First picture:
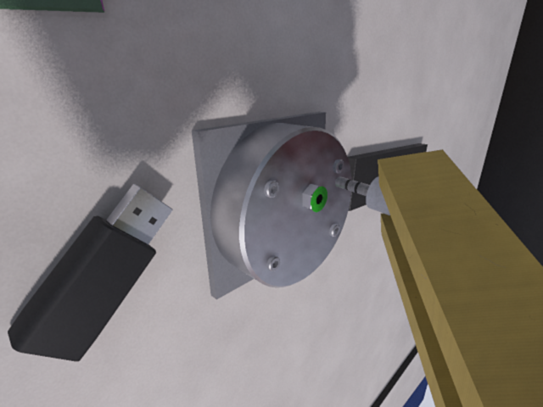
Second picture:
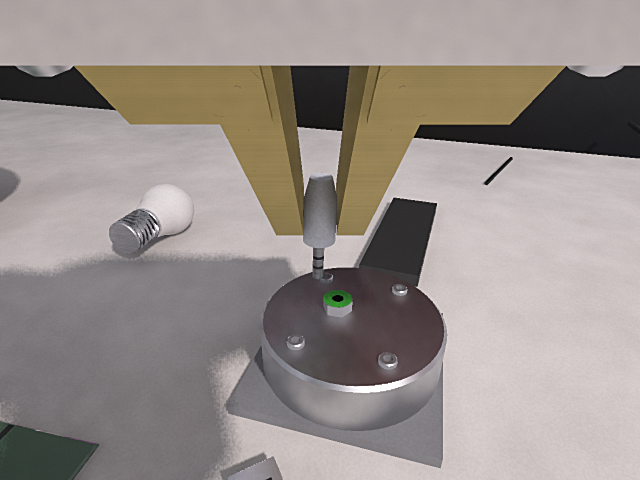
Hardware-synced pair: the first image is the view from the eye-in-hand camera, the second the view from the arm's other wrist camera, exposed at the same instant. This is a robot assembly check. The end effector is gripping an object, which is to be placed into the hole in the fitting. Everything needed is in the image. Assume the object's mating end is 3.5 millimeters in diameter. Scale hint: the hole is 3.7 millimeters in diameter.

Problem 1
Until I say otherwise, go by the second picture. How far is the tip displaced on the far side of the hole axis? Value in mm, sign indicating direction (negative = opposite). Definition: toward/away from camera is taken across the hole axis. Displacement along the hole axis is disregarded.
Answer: 4
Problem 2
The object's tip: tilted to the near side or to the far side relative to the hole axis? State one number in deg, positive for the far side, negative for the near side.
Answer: 1
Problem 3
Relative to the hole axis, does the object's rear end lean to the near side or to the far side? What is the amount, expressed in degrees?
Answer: near side, 1°
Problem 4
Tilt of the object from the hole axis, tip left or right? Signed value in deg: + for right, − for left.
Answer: -2
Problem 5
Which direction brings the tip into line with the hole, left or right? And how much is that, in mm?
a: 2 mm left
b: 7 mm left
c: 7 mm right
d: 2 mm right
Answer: c
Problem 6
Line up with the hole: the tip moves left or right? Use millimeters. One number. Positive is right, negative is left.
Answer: 7
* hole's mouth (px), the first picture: (319, 199)
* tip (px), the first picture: (337, 181)
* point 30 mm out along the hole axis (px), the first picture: (402, 225)
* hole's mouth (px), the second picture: (337, 298)
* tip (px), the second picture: (317, 277)
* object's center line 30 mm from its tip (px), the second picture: (320, 191)
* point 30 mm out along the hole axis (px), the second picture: (340, 214)
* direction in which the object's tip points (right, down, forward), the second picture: [-0.03, 0.87, 0.50]
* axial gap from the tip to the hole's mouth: 6 mm
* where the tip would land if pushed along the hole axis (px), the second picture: (317, 291)
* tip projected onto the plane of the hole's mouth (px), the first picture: (323, 177)
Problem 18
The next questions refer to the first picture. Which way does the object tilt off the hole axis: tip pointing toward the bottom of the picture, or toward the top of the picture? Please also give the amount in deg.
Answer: up, 2°
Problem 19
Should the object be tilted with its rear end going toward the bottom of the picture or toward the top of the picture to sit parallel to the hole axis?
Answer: up
